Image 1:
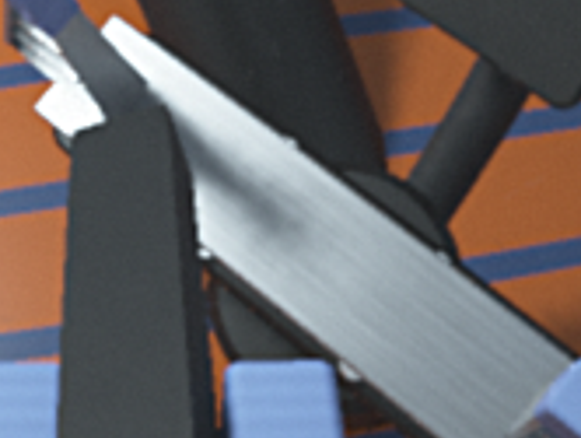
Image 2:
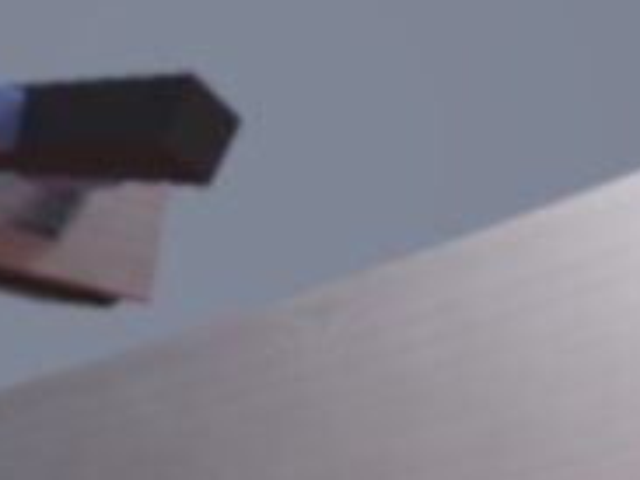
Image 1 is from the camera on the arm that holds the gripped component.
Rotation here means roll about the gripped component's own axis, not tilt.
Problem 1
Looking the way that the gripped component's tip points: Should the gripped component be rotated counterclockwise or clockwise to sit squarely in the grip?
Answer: Clockwise
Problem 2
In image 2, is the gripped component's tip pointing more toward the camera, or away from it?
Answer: Toward
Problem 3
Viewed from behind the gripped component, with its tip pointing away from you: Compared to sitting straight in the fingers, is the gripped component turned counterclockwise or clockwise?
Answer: Counterclockwise
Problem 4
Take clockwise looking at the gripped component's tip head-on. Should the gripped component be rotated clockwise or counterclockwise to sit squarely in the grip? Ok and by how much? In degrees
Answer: Counterclockwise, 17°
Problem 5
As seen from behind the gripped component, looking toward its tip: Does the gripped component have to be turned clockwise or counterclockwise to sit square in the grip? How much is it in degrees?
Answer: Clockwise, 17°
